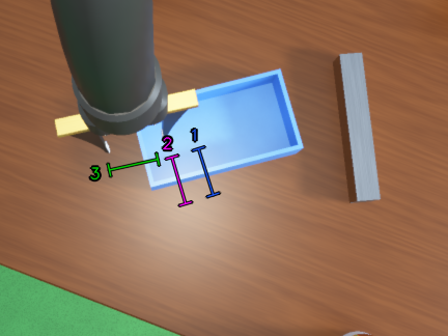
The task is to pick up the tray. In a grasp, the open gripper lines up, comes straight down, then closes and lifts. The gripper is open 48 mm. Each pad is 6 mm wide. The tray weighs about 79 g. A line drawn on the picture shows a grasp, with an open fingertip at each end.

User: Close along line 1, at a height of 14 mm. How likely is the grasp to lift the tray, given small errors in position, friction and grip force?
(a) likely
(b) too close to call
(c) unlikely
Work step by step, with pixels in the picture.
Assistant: Open fingertips: [198, 148] and [213, 194]
Way in: clear.
The fingers overlap it by 18 mm from their tips.
Width at the pads: 3 mm
Once gripped, the pads press on it head-on.
Weight: about 79 g
Center of mass: [214, 131], 42 mm horizontally from the middle of where it's gripped
The pads can hold that.
Answer: a
